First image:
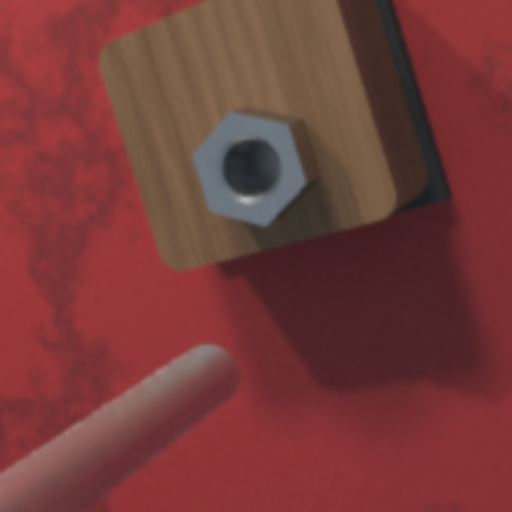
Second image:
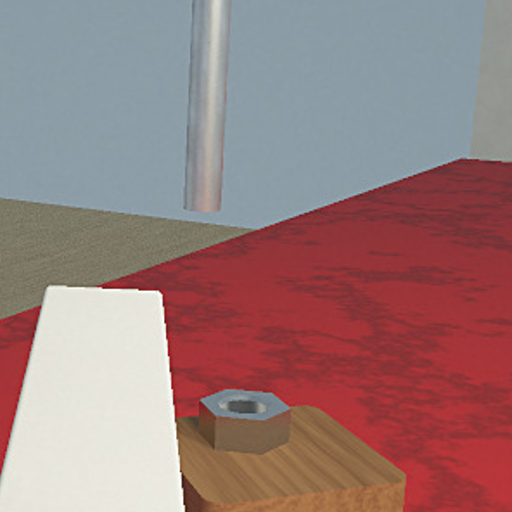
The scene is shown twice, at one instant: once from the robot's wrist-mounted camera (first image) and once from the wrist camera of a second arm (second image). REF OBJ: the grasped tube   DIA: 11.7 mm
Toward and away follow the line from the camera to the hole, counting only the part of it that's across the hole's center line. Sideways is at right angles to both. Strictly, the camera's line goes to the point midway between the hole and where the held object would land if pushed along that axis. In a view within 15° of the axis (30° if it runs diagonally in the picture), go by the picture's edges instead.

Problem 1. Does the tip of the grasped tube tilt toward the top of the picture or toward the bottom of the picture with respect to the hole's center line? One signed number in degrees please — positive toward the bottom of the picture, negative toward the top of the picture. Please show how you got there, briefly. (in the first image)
Tip at (210, 373)
50 mm back along its center line: (78, 468)
If it were straight, that would be at (82, 469)
The difference has a component of 2.6 px toward the top of the picture
At about 6.5 px/mm, that's 2.6 / 6.5 = 0.4 mm
Its back end leans asin(0.4 / 50) = 0° that way
Answer: 0

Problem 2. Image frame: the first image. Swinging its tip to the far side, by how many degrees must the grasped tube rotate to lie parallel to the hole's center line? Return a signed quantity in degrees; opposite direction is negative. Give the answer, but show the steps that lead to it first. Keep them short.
If it were straight, the grasped tube would be seen about 30° from end-on
It's seen about 30° from end-on
Its back end leans 30 - 30 = 0°
Answer: 0
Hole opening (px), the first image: (247, 169)
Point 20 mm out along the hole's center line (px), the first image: (213, 183)
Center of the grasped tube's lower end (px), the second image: (202, 208)
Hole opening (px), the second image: (244, 404)
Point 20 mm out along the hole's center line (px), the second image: (247, 340)
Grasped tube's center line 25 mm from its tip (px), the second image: (205, 129)
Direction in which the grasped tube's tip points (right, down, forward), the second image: [-0.03, 0.96, 0.27]
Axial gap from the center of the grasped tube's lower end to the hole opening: 54.0 mm
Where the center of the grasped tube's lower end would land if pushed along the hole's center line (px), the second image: (196, 370)
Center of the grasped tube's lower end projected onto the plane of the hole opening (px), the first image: (304, 303)

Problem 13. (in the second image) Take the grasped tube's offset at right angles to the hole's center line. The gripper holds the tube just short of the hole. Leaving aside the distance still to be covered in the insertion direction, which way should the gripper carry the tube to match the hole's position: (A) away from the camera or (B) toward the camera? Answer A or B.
B

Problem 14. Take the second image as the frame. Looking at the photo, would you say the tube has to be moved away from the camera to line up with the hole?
No
